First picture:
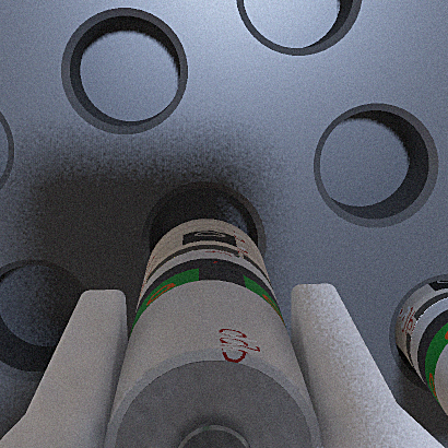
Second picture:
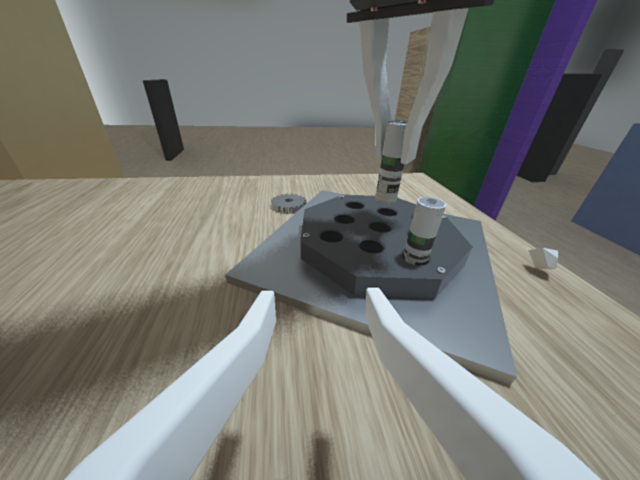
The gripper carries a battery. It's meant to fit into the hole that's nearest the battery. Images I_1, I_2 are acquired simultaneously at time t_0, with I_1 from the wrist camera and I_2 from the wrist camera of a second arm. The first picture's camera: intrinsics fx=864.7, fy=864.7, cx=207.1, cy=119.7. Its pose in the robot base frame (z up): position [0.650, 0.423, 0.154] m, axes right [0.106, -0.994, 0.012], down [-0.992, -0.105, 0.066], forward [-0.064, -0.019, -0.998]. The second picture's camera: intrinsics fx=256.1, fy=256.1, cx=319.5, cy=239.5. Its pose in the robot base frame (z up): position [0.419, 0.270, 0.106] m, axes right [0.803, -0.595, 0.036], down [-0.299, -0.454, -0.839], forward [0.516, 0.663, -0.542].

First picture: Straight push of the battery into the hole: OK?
Yes. It's lined up and straight, so guide it straight in.
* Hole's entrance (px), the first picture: (203, 243)
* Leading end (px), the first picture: (205, 277)
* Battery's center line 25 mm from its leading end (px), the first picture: (207, 319)
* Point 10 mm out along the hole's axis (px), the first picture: (204, 254)
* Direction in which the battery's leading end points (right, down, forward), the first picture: [-0.01, -0.06, 1.00]
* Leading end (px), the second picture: (385, 199)
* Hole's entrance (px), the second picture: (380, 226)
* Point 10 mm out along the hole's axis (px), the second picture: (381, 217)
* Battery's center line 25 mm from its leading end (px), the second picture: (390, 174)
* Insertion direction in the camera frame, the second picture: [-0.04, 0.84, 0.54]
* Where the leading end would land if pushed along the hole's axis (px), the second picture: (380, 226)
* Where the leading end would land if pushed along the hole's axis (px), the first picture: (204, 242)
